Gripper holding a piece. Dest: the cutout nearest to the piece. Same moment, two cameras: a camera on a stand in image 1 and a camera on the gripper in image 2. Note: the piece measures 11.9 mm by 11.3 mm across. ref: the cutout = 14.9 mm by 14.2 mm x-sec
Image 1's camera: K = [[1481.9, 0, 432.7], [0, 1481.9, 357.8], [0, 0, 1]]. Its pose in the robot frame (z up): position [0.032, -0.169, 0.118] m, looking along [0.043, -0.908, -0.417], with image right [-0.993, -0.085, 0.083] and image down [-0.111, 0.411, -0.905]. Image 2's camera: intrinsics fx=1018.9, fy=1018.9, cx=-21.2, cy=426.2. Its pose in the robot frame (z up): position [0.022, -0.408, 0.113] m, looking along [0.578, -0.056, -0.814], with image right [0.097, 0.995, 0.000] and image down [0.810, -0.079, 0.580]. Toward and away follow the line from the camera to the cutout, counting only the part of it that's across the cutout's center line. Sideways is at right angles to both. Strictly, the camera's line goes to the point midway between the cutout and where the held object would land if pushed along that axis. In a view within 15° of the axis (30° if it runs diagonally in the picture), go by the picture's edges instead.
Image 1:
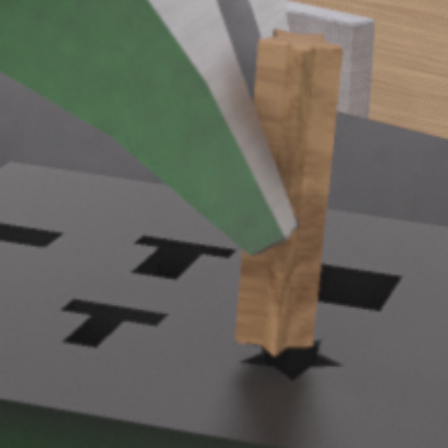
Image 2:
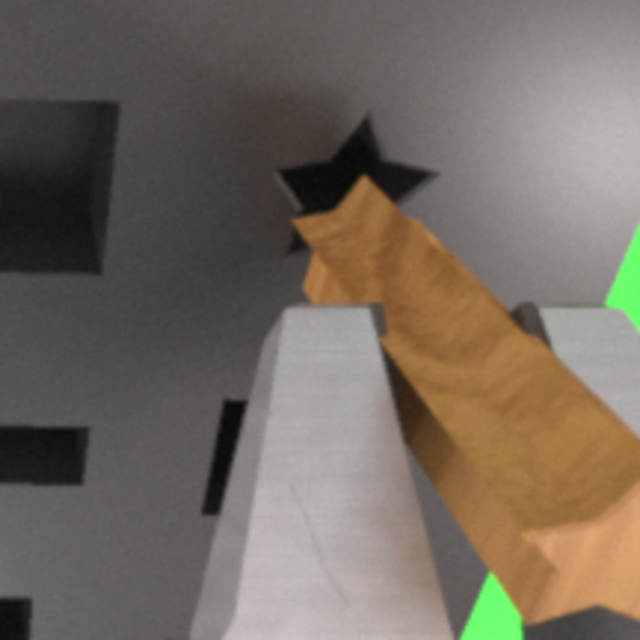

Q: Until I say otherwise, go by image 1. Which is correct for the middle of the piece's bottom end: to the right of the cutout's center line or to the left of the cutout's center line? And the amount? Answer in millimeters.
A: left, 2.9 mm
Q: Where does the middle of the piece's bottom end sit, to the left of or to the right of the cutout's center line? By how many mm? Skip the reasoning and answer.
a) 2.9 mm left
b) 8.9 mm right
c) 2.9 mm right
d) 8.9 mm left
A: a
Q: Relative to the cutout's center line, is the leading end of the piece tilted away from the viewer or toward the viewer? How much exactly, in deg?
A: away, 1.5°
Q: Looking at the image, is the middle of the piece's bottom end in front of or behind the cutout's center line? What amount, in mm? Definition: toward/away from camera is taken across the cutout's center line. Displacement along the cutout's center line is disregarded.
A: behind, 0.8 mm
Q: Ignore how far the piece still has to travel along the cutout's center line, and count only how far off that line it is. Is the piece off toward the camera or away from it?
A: away
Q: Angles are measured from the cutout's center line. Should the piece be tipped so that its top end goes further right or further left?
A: left
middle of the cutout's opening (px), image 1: [291, 356]
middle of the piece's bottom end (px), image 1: [273, 339]
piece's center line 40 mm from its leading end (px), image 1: [296, 89]
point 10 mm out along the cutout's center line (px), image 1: [294, 297]
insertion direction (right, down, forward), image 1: [-0.08, 0.91, 0.42]
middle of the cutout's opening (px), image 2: [349, 198]
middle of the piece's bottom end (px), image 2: [349, 238]
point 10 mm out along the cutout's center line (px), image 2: [383, 243]
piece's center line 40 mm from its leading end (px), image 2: [555, 485]
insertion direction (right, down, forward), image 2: [0.00, -0.58, 0.81]
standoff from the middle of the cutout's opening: 2.4 mm
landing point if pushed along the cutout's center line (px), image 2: [342, 227]
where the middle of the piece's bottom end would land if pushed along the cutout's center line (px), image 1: [272, 353]
